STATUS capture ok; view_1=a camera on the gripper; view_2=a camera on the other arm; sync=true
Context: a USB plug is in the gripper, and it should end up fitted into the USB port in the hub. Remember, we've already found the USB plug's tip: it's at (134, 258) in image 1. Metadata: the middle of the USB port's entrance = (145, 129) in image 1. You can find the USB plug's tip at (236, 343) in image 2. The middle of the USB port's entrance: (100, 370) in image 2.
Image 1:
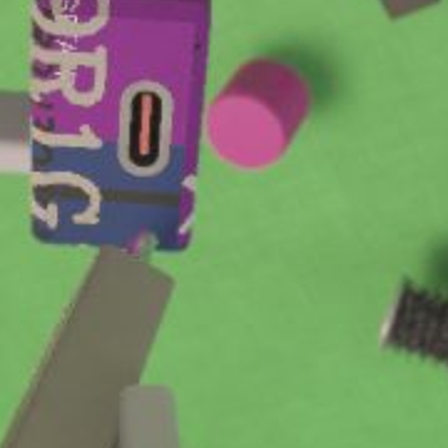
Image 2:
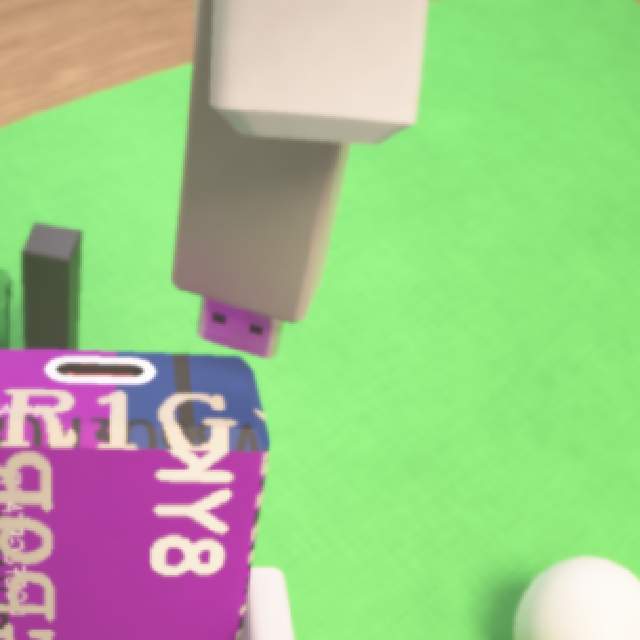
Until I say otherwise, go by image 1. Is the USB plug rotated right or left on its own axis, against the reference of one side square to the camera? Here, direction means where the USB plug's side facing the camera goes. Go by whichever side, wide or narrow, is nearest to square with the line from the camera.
right
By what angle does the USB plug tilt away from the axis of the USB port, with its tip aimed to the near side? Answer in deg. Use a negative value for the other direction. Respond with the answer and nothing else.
+1
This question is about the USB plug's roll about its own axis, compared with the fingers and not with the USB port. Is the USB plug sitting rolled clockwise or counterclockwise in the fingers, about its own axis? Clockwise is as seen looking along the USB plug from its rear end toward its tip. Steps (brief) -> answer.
Across its tip, its midline runs from (123, 252) to (144, 263)
Square in the fingers, that would run from (122, 255) to (146, 260)
So it's rolled about 22° clockwise
=> clockwise
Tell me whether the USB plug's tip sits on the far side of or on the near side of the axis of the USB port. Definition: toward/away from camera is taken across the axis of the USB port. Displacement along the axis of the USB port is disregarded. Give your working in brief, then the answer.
Image 1: tip at (134, 258), USB port at (145, 129)
Image 2: tip at (236, 343), USB port at (100, 370)
Let g be the gap along the axis, d the offset away from image 1's camera, and s the offset to the right in image 1
s ≈ -0.1 mm
In image 1 it looks 13.2 mm out along the axis: 0.51 g + 0.86 d = 13.2
In image 2 it looks 2.9 mm out along the axis: 0.87 g - 0.01 d + 0.49 s = 2.9
Solving: g = 3.5 mm, d = 13.2 mm
=> far side
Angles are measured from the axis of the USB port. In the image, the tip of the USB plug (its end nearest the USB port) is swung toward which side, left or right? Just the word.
right
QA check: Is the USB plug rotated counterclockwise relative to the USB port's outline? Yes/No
No
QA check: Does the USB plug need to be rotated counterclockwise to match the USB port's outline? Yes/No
Yes
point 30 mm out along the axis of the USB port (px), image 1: (129, 322)
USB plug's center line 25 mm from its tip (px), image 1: (63, 425)
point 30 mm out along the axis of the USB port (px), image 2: (107, 67)
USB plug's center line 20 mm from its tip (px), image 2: (266, 162)
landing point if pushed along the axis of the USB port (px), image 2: (233, 375)
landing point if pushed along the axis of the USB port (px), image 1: (135, 237)
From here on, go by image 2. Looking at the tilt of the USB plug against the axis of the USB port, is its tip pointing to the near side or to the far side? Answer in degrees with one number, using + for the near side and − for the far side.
-11
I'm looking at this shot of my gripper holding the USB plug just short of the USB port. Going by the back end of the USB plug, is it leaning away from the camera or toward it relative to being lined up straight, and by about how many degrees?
Toward the camera, 11°
